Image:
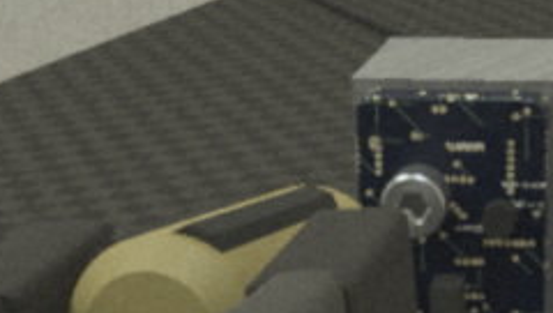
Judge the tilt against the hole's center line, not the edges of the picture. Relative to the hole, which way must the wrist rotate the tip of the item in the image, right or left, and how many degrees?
Left, 3 degrees

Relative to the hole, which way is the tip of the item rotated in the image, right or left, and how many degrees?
Right, 3 degrees

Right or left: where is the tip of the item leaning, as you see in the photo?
right

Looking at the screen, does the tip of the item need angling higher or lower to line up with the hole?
Higher

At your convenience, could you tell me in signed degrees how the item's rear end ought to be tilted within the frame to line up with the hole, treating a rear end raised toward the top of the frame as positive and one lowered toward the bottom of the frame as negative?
-11°

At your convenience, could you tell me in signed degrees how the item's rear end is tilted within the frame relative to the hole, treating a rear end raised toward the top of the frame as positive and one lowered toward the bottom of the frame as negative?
+11°
